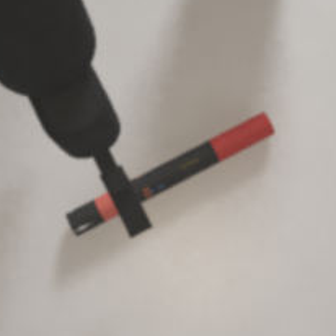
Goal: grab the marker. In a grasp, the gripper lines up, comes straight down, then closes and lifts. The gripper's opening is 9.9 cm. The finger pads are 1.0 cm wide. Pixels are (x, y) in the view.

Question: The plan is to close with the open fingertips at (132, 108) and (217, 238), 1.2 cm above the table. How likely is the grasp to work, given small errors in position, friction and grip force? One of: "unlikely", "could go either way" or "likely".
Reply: could go either way
